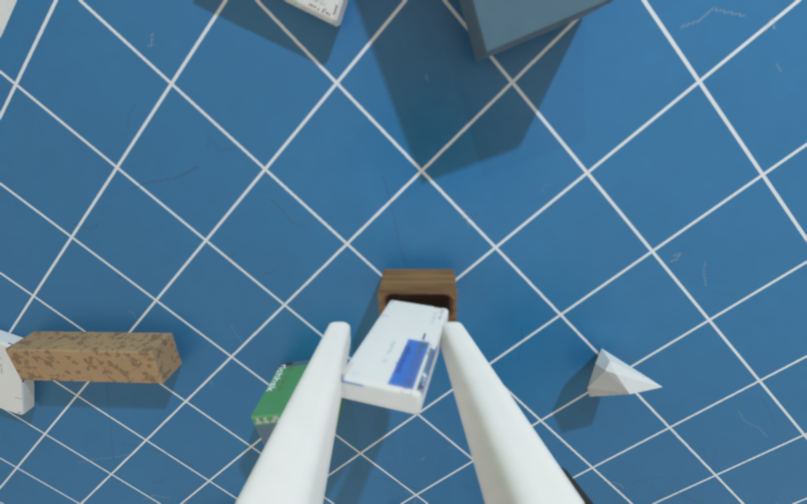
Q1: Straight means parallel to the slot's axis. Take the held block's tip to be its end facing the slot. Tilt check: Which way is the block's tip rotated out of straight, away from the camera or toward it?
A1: The tip is rotated 4° away from the camera.
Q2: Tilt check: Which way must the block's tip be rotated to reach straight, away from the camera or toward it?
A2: The tip must be rotated 4° toward the camera.
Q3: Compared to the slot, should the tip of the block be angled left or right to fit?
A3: Left.
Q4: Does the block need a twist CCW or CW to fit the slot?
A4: It needs a 4° twist CCW.
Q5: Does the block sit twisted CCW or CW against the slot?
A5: It sits twisted 4° CW.
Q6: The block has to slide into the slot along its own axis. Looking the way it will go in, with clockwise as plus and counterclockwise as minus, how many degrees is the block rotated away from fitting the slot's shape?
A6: +4°
